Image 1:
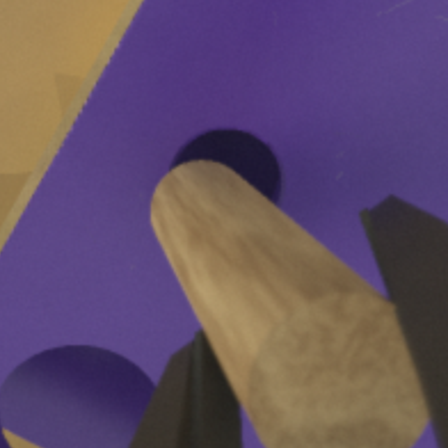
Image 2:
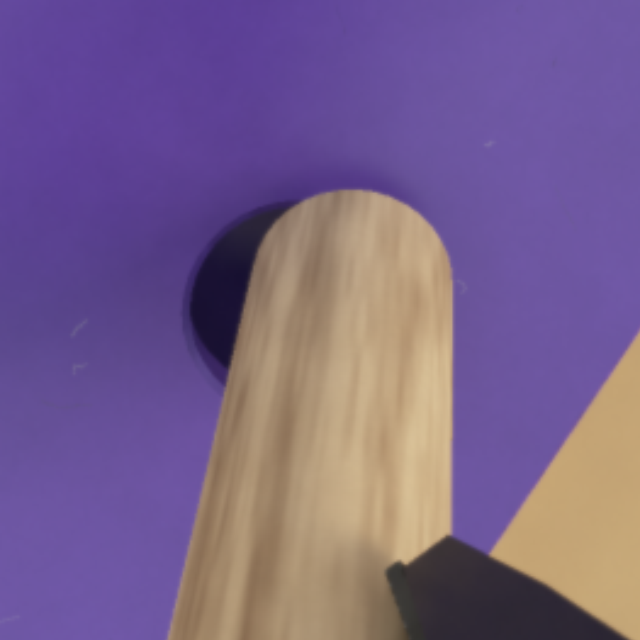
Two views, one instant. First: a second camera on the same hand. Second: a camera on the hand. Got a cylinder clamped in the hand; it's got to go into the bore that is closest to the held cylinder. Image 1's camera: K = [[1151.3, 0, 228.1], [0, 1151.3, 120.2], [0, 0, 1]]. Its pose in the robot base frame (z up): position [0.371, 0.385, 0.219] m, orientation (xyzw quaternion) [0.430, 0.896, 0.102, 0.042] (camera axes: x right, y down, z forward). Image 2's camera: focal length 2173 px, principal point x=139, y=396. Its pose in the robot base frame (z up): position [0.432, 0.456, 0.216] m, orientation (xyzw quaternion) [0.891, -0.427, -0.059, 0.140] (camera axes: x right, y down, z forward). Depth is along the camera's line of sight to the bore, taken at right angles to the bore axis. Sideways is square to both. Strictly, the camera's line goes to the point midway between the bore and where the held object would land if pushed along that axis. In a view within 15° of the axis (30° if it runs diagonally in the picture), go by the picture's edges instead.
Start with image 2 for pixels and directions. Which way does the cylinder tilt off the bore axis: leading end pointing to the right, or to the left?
right
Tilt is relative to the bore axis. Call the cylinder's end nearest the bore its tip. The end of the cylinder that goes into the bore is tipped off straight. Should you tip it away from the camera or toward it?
away
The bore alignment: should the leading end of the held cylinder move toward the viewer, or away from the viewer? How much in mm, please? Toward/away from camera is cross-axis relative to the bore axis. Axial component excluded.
2 mm away
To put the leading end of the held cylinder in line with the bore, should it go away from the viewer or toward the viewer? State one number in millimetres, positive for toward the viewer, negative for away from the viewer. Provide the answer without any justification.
-2
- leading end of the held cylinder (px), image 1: x=201, y=211
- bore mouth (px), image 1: x=226, y=183
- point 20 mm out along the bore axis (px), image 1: x=228, y=223
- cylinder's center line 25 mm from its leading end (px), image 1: x=227, y=243
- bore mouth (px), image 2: x=296, y=312
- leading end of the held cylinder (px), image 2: x=351, y=284
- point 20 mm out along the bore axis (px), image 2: x=320, y=387
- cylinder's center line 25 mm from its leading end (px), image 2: x=335, y=422
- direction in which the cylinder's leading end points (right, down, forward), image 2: [0.13, -0.41, 0.90]
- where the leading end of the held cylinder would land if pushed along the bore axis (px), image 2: x=346, y=272
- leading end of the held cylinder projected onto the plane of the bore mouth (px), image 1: x=201, y=203
